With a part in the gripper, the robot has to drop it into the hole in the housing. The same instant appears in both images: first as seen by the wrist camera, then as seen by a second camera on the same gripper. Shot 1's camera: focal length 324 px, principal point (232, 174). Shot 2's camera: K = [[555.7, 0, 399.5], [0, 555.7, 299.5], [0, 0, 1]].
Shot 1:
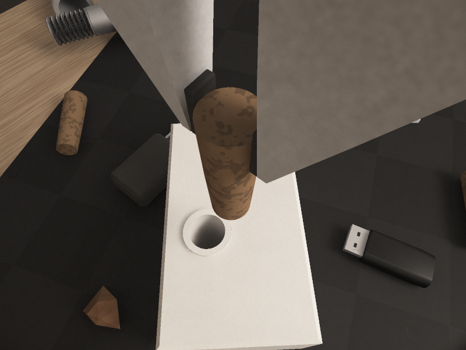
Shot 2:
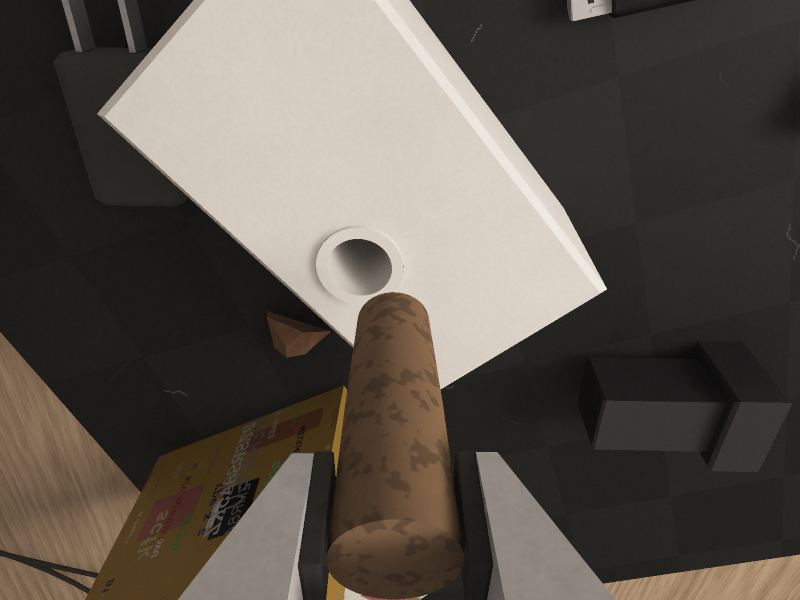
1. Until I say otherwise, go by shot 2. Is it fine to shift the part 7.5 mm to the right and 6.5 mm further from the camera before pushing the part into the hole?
No. That move goes the wrong way. Swing the part's tail end 3 degrees to the left, pivoting on its leading end. Shift the part 7.5 mm to the left and 6.5 mm further from the camera. Then push it straight in.
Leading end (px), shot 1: (230, 201)
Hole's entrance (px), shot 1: (207, 231)
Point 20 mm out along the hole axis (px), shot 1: (200, 209)
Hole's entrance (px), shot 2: (359, 268)
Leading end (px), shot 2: (393, 322)
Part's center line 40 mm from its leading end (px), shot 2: (395, 551)
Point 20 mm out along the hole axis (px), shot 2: (348, 322)
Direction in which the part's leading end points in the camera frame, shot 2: [-0.01, -0.55, 0.84]
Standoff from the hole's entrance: 27.3 mm
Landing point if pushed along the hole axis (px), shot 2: (399, 245)
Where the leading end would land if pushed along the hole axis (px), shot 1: (233, 233)
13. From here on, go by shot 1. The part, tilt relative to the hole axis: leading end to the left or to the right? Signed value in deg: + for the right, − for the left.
-1
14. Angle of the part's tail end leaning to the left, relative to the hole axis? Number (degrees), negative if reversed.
-1
